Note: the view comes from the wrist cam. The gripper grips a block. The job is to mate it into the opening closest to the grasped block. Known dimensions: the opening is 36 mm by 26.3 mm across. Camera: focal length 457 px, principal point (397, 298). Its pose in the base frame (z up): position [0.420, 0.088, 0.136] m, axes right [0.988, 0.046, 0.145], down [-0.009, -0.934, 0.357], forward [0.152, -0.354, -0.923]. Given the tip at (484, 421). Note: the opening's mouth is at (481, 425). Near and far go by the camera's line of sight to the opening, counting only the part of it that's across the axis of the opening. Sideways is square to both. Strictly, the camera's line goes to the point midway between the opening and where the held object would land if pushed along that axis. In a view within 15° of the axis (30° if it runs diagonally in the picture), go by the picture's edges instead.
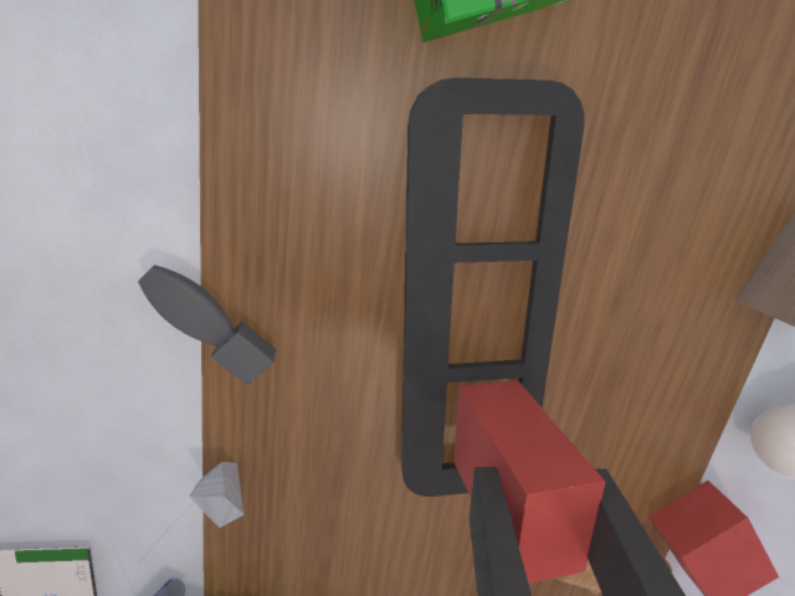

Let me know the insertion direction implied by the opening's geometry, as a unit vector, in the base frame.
[0.00, 0.00, -1.00]
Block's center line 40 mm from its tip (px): (543, 513)
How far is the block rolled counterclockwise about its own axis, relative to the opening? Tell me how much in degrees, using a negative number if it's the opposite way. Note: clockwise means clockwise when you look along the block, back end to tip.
0.0
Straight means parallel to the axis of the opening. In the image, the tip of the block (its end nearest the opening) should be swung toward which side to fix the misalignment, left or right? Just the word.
right
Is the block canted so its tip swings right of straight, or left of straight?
Left
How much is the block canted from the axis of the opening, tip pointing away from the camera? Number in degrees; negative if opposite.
-1.9
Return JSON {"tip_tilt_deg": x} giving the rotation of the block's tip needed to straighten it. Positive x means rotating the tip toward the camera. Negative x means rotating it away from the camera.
{"tip_tilt_deg": -1.9}
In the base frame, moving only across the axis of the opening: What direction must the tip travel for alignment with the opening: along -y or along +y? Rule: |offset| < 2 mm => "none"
-y
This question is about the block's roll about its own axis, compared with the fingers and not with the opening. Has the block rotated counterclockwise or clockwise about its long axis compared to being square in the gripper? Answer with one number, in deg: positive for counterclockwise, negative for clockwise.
0.1
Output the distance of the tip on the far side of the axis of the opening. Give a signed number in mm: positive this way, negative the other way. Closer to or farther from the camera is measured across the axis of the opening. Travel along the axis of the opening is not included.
-2.8
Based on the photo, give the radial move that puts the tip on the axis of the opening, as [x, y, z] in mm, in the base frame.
[-0.1, -3.3, 0.0]
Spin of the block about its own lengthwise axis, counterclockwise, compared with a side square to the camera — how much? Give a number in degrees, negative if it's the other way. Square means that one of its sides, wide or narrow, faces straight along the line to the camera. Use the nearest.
-31.2
